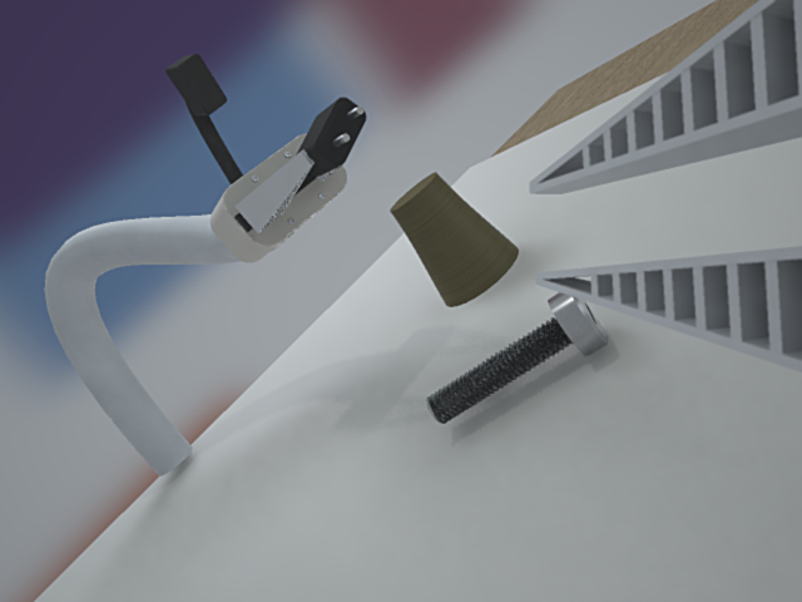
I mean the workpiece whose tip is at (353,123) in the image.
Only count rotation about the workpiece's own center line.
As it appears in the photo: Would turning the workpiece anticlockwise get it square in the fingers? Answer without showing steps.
No

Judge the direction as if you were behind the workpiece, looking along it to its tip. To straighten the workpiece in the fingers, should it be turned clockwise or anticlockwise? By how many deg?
23.2 degrees anticlockwise

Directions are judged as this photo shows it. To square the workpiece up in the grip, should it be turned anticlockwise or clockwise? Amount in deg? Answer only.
23.2 degrees clockwise

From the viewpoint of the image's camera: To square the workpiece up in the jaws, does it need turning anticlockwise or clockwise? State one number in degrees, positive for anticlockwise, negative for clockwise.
-23.2
